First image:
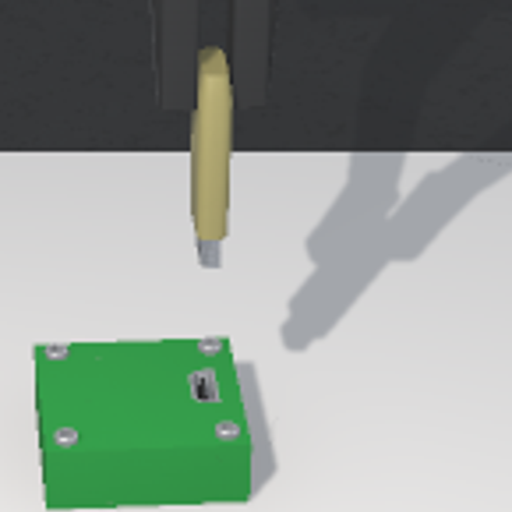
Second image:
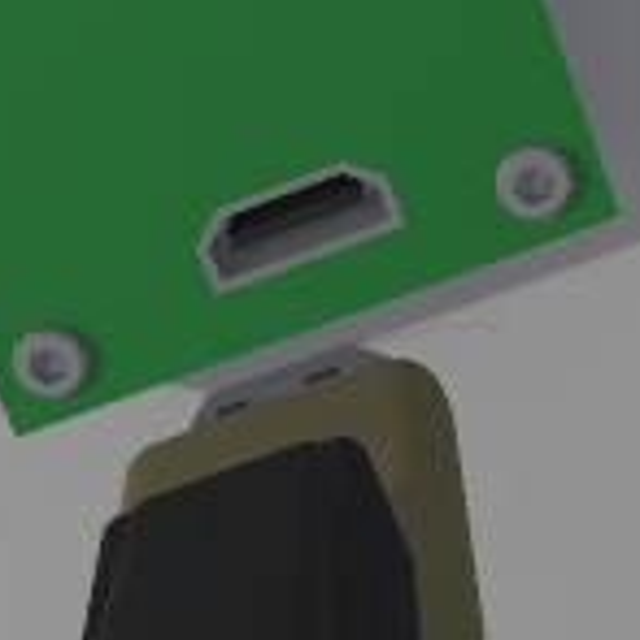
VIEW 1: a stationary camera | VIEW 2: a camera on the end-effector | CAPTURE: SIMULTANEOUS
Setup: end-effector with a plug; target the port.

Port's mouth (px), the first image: (203, 386)
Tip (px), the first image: (207, 255)
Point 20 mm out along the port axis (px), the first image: (205, 316)
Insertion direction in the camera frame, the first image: [0.02, 0.78, 0.62]
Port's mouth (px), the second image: (294, 223)
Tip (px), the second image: (290, 397)
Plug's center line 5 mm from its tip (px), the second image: (289, 426)
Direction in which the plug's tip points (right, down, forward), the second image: [0.01, -0.41, 0.91]
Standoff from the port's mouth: 0.037 m
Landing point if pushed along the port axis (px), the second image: (294, 222)
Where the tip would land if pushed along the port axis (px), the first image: (203, 386)

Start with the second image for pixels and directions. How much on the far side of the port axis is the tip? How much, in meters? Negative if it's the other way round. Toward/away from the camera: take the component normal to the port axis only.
0.000
